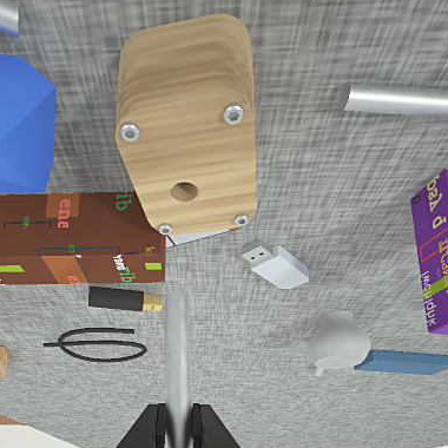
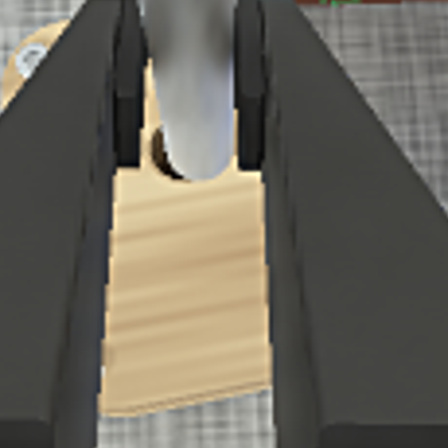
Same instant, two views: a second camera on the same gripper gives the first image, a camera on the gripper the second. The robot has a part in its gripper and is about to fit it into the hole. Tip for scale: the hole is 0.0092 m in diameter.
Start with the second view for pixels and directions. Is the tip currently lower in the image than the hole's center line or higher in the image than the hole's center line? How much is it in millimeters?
10.7 mm lower

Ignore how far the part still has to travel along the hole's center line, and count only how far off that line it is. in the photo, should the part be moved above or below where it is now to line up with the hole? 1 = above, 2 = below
1

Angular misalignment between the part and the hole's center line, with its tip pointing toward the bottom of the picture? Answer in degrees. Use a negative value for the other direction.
1

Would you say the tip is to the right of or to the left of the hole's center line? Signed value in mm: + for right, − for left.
1.9

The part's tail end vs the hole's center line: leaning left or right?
Left

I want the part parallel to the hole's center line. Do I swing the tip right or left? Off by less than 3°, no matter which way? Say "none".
none
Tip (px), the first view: (176, 297)
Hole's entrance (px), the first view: (184, 193)
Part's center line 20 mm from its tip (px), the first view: (177, 363)
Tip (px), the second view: (199, 148)
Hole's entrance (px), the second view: (182, 146)
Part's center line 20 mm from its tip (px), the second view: (195, 95)
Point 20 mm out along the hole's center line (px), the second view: (182, 108)
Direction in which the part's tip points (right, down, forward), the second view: [0.03, 0.35, 0.94]
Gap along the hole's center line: 43.6 mm
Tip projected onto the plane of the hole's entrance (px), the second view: (196, 223)
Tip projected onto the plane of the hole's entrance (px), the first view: (178, 169)
